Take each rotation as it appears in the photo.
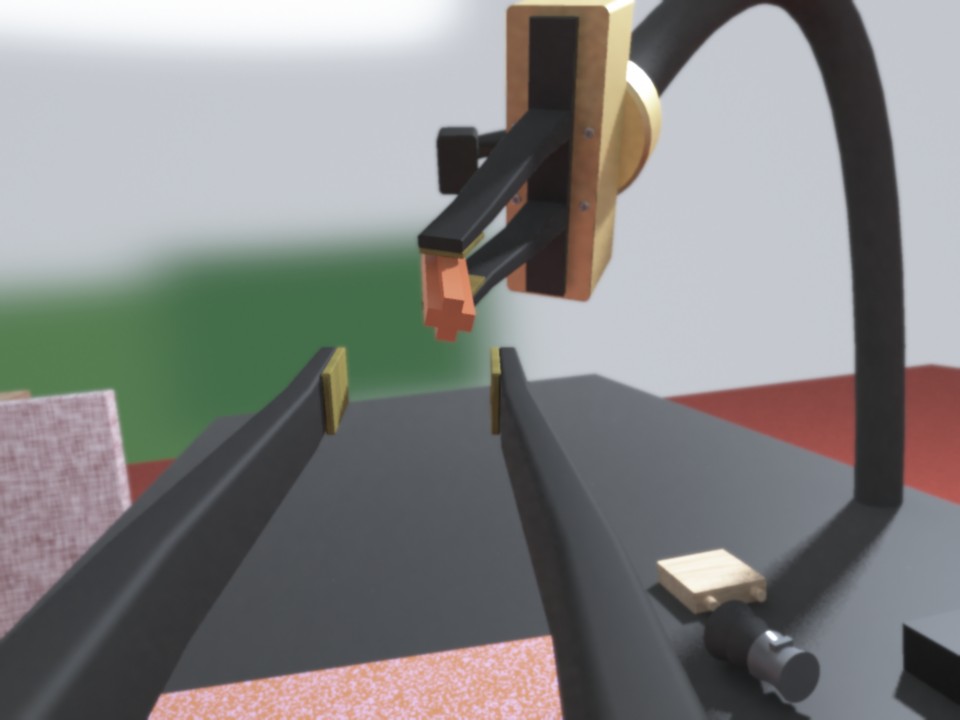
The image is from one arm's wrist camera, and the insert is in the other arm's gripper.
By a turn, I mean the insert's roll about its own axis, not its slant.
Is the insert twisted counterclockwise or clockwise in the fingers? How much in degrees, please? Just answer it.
Clockwise, 14°
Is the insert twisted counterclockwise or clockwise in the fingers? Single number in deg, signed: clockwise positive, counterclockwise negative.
+14
